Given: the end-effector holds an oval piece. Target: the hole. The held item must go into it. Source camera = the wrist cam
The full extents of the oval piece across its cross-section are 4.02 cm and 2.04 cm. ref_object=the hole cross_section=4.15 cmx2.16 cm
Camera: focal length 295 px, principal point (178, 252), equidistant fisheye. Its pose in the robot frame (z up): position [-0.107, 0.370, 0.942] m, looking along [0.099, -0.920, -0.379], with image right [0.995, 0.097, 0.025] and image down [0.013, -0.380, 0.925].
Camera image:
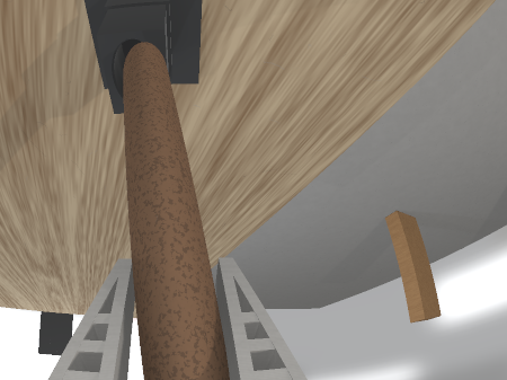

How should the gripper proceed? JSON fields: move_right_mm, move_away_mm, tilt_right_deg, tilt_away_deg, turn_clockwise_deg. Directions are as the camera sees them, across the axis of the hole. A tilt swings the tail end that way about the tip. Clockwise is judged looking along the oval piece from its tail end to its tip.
{"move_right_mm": -5.0, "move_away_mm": 5.4, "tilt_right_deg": -6, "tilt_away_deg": 3, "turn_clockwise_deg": -1}

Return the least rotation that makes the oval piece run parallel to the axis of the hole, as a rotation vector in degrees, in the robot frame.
[3, -6, 0]

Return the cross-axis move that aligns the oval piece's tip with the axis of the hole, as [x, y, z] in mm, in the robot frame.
[-5.4, -4.9, 0.0]

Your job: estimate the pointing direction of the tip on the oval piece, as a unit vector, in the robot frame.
[-0.11, -0.05, -0.99]

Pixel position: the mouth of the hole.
(136, 75)

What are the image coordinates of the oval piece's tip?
(146, 80)

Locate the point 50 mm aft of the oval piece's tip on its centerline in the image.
(155, 155)

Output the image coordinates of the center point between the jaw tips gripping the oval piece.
(175, 272)

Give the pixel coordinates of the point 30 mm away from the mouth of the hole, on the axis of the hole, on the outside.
(131, 112)

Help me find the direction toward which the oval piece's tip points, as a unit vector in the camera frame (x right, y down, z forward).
[-0.14, -0.90, 0.41]

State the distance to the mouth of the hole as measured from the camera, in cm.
15.5 cm

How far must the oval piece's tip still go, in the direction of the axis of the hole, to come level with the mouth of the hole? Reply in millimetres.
11.7 mm

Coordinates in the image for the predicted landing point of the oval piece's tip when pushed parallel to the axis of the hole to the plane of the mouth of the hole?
(147, 67)
